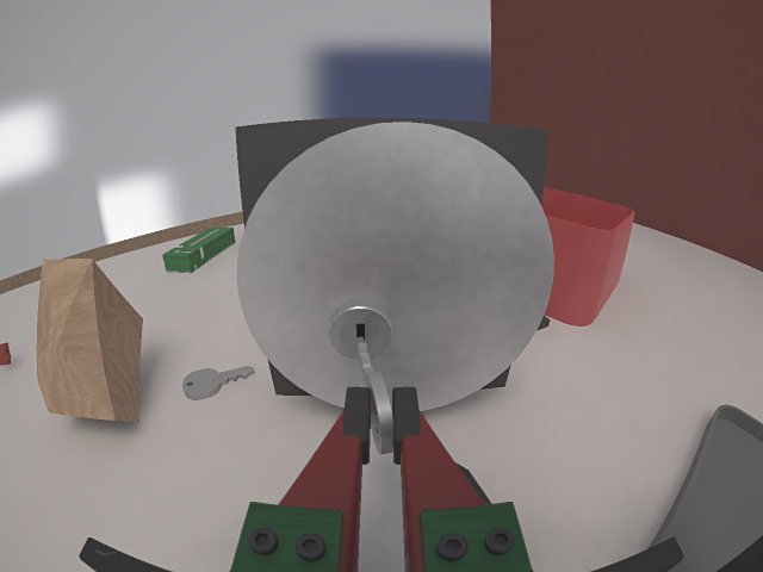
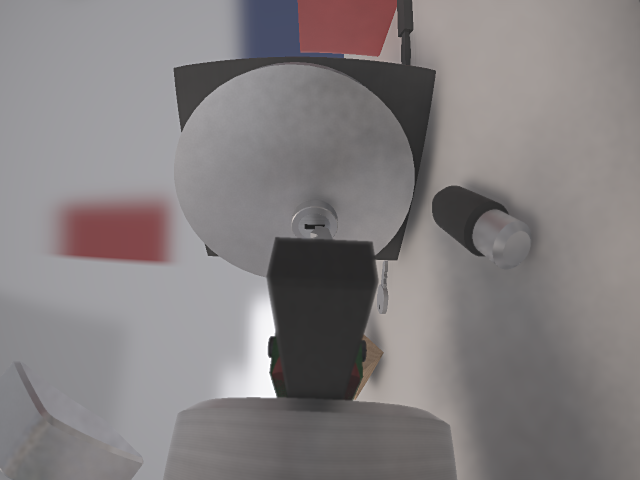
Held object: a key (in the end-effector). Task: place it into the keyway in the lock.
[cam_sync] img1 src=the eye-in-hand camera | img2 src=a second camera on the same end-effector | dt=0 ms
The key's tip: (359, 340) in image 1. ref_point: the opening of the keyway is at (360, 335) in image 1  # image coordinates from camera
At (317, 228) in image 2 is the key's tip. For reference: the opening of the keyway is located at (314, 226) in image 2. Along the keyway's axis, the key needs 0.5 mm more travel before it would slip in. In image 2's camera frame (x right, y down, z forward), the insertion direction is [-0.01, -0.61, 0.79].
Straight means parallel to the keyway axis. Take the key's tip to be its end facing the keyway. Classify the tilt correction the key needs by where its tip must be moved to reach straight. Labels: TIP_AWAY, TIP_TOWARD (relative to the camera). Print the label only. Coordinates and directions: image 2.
TIP_TOWARD
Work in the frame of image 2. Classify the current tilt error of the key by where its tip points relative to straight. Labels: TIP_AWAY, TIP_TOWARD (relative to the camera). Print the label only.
TIP_AWAY
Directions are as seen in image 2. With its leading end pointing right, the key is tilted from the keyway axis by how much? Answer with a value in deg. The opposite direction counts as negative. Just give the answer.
-8
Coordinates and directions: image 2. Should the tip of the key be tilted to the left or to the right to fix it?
The tip should be tilted to the right.
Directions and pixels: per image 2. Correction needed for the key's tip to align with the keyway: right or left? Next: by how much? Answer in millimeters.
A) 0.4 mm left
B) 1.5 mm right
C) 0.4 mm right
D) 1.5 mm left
D
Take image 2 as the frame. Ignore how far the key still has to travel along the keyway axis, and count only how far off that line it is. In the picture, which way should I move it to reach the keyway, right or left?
left
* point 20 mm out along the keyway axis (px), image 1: (360, 373)
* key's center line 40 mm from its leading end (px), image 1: (386, 440)
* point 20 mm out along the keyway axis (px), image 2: (314, 255)
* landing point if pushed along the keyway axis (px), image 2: (317, 227)
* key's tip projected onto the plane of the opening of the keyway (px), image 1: (359, 339)
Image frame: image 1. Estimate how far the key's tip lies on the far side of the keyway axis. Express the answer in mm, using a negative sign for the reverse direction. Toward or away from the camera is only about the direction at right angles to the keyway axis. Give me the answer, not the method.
1.5
